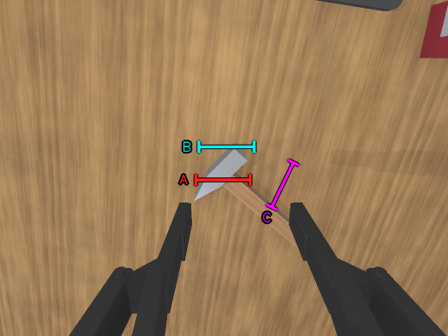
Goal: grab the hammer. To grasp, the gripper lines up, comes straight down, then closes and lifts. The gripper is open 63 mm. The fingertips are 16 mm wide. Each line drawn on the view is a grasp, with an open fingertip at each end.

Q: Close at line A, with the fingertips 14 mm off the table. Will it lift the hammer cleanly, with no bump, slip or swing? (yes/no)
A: yes
